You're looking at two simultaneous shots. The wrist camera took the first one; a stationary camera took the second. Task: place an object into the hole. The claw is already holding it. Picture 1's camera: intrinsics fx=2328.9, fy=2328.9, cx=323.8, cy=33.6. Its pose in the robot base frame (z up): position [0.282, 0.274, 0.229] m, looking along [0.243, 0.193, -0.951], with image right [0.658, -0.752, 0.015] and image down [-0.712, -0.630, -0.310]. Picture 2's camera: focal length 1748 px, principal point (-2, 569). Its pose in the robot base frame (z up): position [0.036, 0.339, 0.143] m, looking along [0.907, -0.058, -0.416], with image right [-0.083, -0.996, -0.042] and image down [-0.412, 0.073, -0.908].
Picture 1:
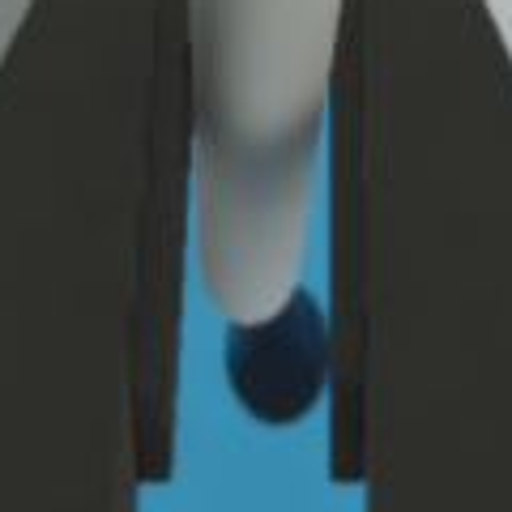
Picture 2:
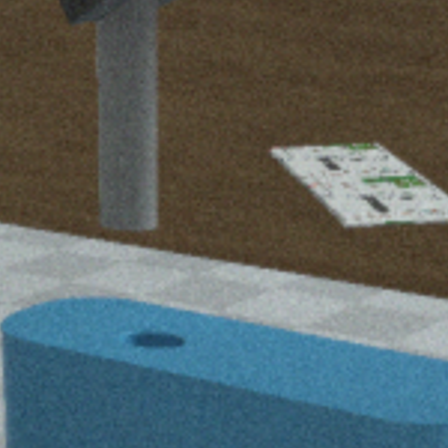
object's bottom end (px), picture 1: (249, 247)
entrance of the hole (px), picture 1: (276, 348)
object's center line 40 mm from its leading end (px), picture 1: (260, 56)
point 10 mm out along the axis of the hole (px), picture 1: (275, 321)
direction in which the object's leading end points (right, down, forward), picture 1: [-0.05, 0.33, 0.94]
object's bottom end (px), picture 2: (128, 225)
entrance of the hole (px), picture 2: (152, 339)
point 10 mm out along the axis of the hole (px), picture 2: (151, 278)
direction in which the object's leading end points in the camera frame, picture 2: [0.03, 0.92, 0.38]
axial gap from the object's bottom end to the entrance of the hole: 18.4 mm
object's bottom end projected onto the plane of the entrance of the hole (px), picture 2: (129, 338)
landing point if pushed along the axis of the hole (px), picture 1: (253, 303)
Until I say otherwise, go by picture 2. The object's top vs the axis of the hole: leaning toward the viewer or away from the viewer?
away
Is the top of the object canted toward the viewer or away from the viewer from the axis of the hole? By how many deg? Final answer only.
away, 2°
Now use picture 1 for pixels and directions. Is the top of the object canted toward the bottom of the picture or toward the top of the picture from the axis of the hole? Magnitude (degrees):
up, 1°
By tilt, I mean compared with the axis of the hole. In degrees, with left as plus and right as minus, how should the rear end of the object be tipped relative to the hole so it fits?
+2°
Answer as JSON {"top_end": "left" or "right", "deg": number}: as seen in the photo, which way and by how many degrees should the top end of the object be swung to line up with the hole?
{"top_end": "left", "deg": 2}
